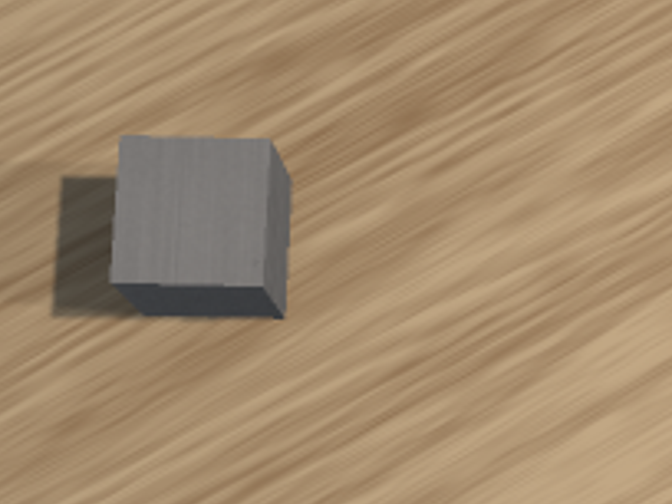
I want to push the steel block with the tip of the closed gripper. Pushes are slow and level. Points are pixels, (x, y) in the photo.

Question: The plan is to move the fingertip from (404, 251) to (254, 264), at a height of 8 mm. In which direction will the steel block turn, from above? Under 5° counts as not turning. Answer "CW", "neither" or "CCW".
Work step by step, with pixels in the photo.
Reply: In the photo, it goes mostly left.
The center of mass is at (205, 229).
The push's line passes below the center of mass.
Pushing left, below the center of mass, turns it clockwise.
Answer: CW
